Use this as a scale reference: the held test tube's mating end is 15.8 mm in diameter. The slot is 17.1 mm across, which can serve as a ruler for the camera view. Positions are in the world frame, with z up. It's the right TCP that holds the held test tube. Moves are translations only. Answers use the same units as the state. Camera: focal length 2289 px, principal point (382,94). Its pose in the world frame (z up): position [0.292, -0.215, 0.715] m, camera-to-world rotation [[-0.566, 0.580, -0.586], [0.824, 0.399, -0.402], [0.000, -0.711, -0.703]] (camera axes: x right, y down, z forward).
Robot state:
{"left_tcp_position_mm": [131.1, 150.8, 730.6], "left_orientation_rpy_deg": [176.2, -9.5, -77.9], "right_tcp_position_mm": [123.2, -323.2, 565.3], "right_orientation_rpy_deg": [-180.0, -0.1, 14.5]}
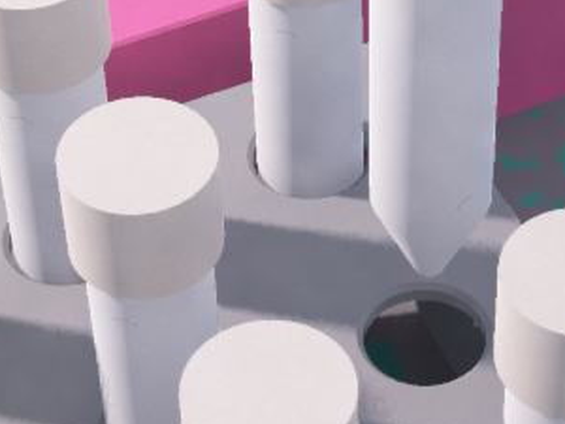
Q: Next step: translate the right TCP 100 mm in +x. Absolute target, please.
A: [223.2, -323.2, 565.3]
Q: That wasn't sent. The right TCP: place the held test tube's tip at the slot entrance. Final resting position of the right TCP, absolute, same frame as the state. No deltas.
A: [122.8, -324.0, 550.3]
